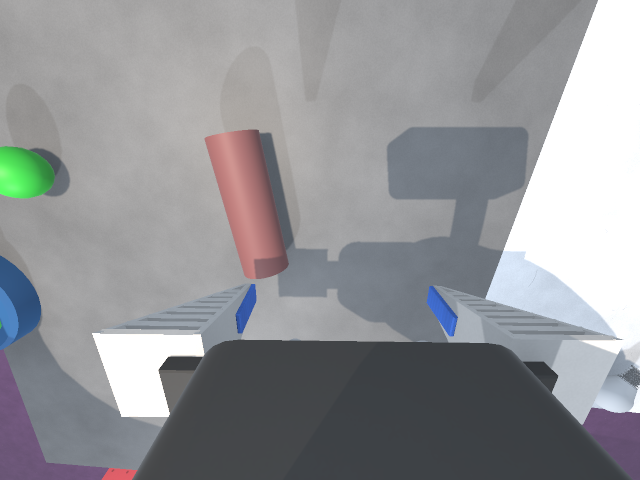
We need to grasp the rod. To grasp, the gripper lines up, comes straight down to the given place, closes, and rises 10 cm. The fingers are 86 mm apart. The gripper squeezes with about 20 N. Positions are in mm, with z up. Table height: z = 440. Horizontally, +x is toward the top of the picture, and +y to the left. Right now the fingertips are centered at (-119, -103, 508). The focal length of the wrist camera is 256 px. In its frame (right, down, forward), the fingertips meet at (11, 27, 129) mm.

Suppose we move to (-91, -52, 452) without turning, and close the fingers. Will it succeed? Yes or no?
Yes
